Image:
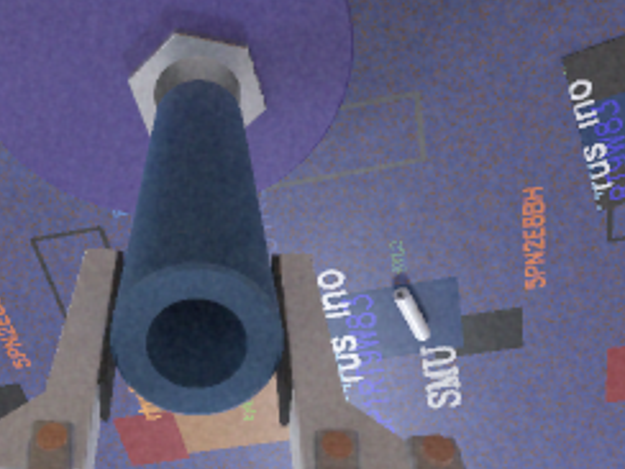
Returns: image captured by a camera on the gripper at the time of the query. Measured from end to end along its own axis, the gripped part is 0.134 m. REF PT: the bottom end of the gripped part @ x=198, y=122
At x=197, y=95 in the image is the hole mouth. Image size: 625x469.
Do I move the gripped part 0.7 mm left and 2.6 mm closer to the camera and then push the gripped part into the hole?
Not yet. That move goes the wrong way. Tilt the gripped part's rear end 15° farther from the camera, pivoting on its tip. Shift the gripped part 0.7 mm left and 2.6 mm farther from the camera. Then push it straight in.
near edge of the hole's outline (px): x=198, y=56
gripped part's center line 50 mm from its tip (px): x=198, y=174
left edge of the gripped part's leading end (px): x=154, y=121
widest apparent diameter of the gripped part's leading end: 88 px
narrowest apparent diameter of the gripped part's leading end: 84 px
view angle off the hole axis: 29°
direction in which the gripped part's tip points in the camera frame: [0.02, -0.27, 0.96]
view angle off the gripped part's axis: 16°
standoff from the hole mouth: 23.4 mm
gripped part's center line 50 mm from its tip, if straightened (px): x=196, y=215
